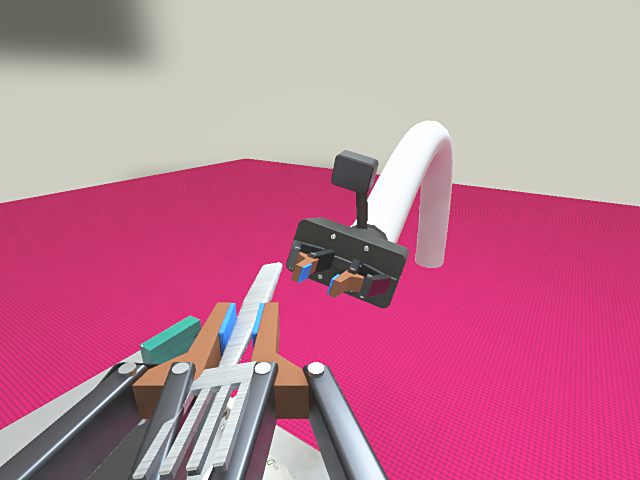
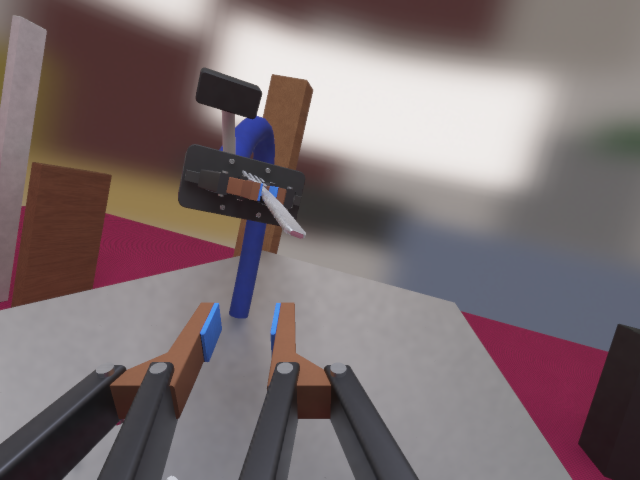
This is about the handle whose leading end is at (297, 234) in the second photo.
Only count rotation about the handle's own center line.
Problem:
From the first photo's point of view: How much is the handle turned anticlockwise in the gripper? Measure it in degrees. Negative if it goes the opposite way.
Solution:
10

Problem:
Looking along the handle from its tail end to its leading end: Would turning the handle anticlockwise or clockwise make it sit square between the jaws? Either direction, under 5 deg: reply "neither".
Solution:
Clockwise

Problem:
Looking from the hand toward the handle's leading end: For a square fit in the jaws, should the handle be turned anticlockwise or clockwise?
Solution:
Clockwise
